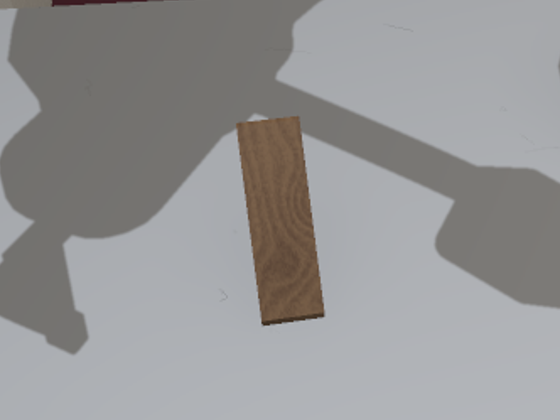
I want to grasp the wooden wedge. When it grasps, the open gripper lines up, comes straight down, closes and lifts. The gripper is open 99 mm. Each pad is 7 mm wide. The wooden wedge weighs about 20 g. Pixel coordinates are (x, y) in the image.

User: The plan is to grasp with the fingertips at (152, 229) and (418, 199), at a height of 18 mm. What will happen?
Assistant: It's held firmly, and lifts cleanly.
